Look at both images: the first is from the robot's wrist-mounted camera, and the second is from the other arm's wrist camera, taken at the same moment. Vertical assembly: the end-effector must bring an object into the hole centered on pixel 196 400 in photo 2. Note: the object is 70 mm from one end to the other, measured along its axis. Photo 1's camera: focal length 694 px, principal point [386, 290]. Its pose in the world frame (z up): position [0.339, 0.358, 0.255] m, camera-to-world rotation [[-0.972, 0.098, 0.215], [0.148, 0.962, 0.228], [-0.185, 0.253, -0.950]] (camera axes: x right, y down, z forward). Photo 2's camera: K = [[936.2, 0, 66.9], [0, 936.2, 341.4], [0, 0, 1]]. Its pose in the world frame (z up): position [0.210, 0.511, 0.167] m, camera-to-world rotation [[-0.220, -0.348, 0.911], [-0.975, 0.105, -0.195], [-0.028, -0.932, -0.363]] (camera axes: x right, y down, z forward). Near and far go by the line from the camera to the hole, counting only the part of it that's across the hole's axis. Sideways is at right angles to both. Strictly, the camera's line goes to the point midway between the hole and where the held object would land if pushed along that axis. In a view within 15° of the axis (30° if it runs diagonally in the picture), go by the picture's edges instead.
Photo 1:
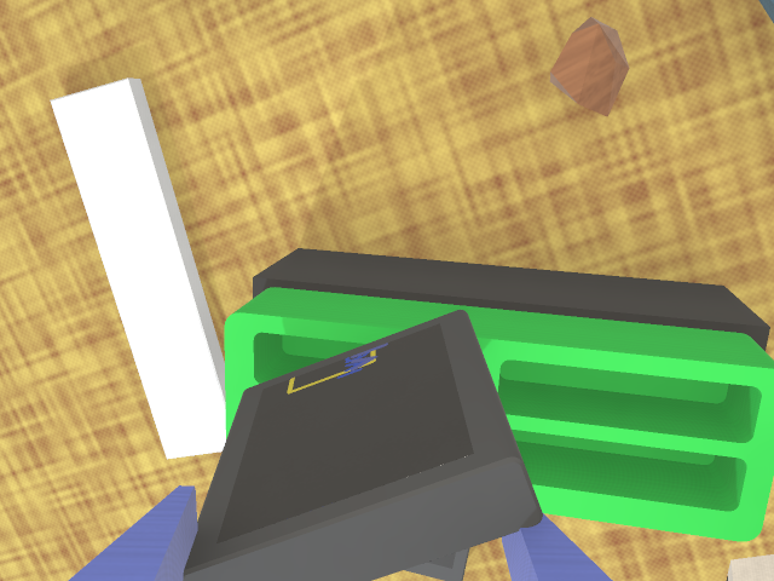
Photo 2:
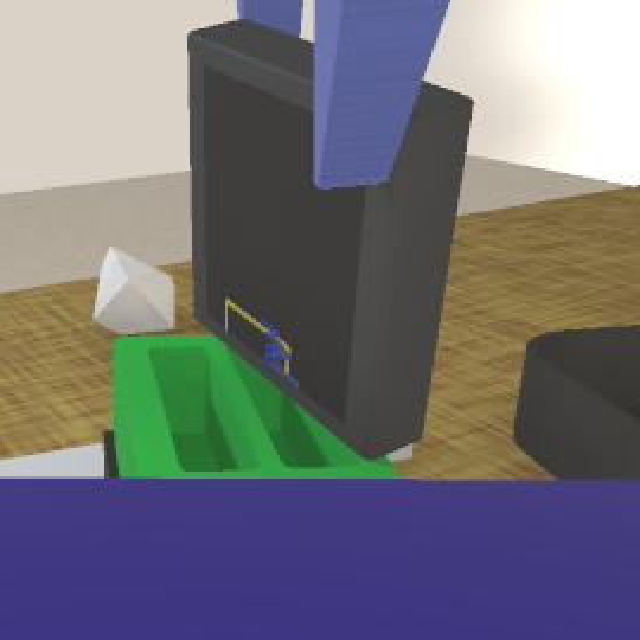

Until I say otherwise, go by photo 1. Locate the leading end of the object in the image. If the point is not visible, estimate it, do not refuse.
[361, 372]
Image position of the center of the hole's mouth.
[362, 435]
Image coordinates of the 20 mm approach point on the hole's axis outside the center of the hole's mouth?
[345, 470]
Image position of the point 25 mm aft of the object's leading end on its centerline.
[360, 419]
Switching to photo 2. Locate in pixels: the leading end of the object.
[295, 371]
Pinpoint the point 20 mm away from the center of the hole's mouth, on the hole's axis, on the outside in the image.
[198, 316]
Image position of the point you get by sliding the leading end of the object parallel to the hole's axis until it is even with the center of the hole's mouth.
[294, 397]
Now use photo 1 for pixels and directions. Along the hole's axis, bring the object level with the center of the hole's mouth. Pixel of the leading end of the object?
[366, 364]
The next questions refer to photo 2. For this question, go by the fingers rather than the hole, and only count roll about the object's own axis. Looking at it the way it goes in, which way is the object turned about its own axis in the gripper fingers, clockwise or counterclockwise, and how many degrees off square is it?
24.0° counterclockwise
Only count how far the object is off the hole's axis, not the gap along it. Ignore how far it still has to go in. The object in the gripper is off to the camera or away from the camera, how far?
Away from the camera, 4.4 mm.
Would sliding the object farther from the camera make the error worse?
Yes
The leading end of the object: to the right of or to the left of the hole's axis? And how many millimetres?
21.6 mm right
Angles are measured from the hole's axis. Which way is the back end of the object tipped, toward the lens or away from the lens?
Toward the lens
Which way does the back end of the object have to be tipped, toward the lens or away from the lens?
Away from the lens
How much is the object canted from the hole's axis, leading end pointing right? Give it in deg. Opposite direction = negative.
1.3
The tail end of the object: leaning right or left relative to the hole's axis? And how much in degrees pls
1.3 degrees left
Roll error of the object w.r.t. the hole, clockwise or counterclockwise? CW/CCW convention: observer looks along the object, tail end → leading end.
counterclockwise
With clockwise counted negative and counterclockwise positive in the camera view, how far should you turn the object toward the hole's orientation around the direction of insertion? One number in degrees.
-23.9°
